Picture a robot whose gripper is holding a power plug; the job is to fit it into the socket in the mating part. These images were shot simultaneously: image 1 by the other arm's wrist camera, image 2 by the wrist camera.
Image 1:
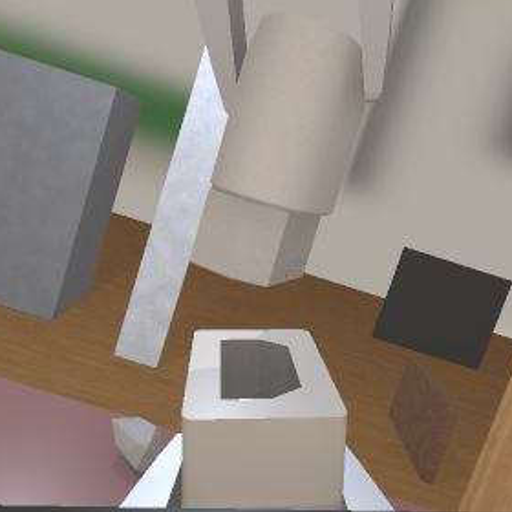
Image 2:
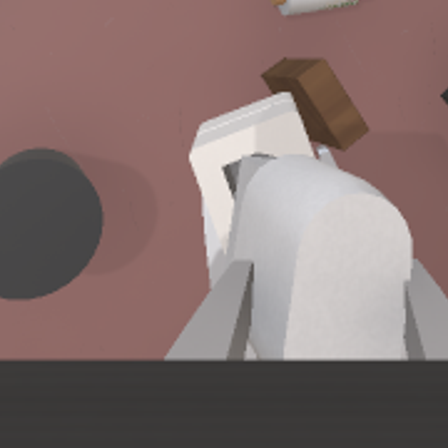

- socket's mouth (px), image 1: x=257, y=365
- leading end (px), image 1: x=254, y=269
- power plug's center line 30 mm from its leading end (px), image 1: x=304, y=99
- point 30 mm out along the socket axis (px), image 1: x=261, y=190
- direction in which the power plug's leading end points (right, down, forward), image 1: [-0.28, 0.95, 0.12]
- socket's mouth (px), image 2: x=271, y=208
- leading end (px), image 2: x=264, y=225
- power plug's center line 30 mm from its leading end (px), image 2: x=324, y=280
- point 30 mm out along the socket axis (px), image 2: x=277, y=272
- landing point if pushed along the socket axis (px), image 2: x=263, y=196
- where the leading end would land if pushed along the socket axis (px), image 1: x=252, y=358

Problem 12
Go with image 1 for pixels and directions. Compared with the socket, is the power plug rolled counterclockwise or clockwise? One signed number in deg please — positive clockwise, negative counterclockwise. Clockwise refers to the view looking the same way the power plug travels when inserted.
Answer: 30

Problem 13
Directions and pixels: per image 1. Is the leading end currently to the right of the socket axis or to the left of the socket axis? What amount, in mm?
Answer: left, 0.9 mm

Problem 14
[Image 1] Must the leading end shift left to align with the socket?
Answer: no

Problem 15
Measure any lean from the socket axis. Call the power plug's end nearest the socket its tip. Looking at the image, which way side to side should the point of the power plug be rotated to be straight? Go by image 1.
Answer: Right

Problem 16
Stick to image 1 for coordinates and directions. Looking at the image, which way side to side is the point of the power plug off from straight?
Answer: Left

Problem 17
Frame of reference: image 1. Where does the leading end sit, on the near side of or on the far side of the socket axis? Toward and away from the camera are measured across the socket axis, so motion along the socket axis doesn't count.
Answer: far side

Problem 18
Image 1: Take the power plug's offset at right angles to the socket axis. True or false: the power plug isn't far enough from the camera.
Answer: False

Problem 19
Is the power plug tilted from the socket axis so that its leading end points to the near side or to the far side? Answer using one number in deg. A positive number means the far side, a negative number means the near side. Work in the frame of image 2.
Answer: 4

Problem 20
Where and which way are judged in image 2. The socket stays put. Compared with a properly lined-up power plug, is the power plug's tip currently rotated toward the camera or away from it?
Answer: The tip is rotated 4° away from the camera.

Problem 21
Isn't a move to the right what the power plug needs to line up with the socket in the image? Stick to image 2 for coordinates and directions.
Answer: Yes

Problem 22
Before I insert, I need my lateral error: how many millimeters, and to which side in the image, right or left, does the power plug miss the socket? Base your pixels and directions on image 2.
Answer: 1.5 mm, left

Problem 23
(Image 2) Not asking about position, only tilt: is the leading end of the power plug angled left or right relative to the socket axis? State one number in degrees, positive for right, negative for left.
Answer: -15
